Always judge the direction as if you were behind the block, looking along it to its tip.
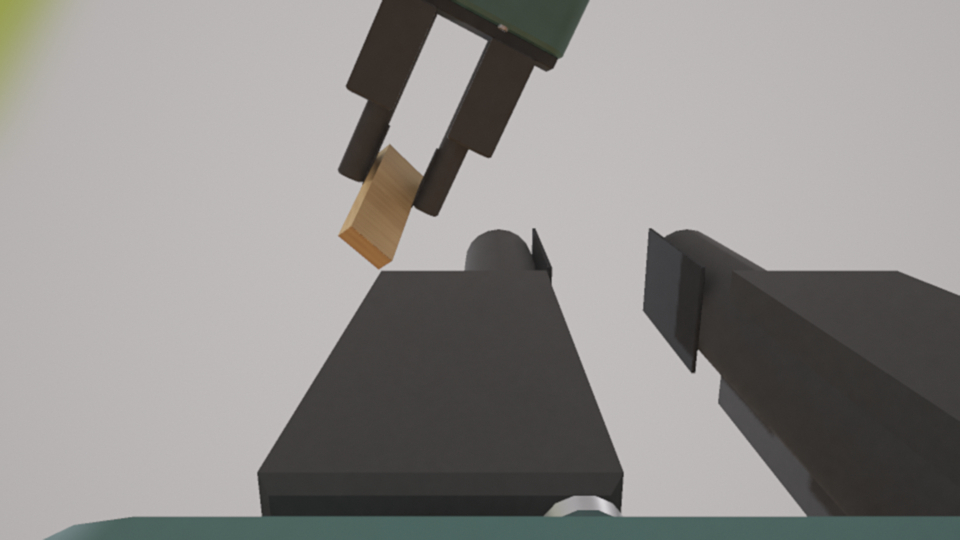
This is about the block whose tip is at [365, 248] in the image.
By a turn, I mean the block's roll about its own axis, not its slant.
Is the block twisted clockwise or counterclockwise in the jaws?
counterclockwise

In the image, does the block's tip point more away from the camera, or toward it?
toward
